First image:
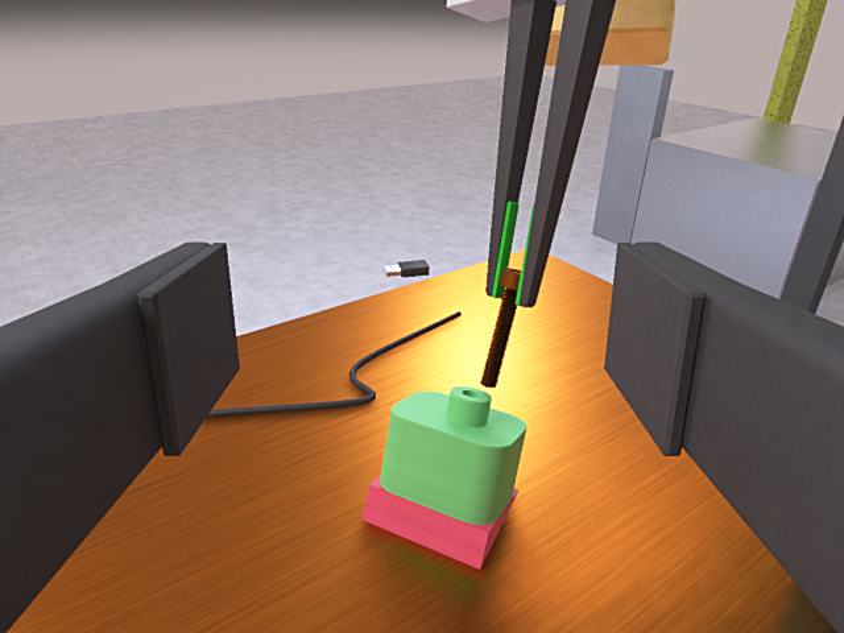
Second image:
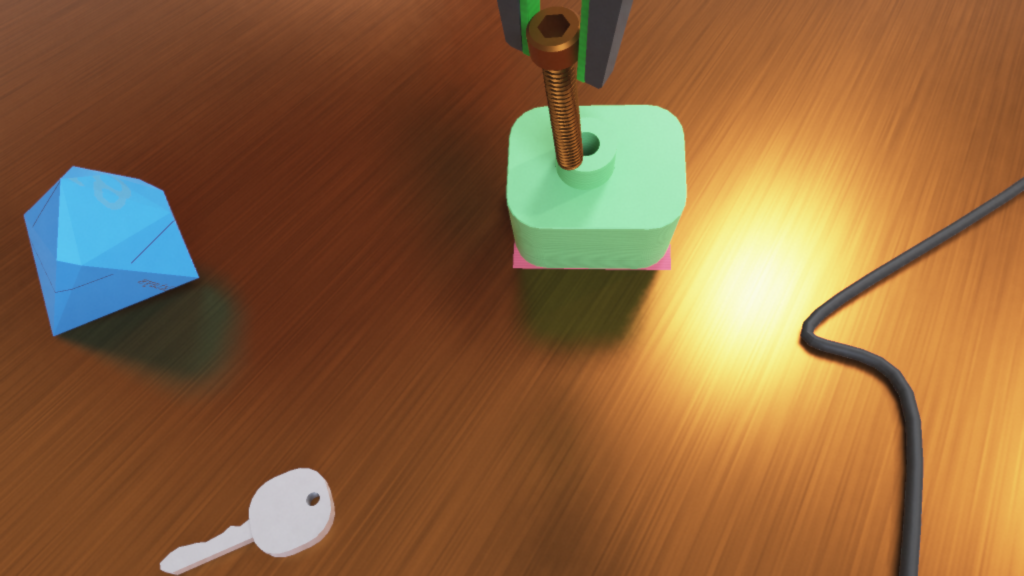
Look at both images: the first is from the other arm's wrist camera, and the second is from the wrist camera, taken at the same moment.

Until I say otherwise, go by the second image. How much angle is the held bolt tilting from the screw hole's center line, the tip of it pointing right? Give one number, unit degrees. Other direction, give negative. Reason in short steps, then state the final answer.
Tip at [570, 159]
50 mm back along its center line: [555, 36]
If it were straight, that would be at [570, 42]
The difference has a component of 15.8 px left
At about 4.58 px/mm, that's 15.8 / 4.58 = 3.4 mm
Its tail end leans asin(3.4 / 50) = 4° that way, so its tip points right
Answer: +4

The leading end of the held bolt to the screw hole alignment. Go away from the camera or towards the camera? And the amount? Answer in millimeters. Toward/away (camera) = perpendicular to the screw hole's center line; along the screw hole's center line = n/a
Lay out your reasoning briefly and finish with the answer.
The second image: tip at [570, 159], screw hole at [585, 144]
The first image: tip at [488, 385], screw hole at [471, 393]
Let g be the gap along the axis, d the offset away from the second image's camera, and s the offset to the right in the second image
s ≈ -4.6 mm
In the second image it looks -4.5 mm out along the axis: 0.52 g + 0.85 d + 0.02 s = -4.5
In the first image it looks 5.3 mm out along the axis: 0.95 g - 0.3 d + 0.1 s = 5.3
Solving: g = 3.7 mm, d = -7.5 mm
Answer: away, 7.5 mm

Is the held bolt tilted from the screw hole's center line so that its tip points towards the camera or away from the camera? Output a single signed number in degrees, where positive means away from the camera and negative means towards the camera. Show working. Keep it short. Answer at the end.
If it were straight, the held bolt would be seen about 30° from end-on
It's seen about 32° from end-on
Its tail end leans 32 - 30 = 2° away from the camera, so its tip points towards the camera
Answer: -2
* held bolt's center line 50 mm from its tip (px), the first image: [515, 278]
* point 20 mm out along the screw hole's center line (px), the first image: [479, 350]
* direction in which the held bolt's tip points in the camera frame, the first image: [-0.21, 0.94, 0.27]
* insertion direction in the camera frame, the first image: [-0.16, 0.96, 0.21]
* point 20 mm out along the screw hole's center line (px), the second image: [587, 104]
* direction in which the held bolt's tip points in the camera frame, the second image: [0.16, 0.34, 0.93]
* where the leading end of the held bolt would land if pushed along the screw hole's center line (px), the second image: [570, 165]
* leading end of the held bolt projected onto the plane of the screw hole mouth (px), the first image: [486, 392]

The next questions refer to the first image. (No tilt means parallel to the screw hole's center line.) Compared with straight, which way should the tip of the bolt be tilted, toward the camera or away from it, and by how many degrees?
Toward the camera, 3°
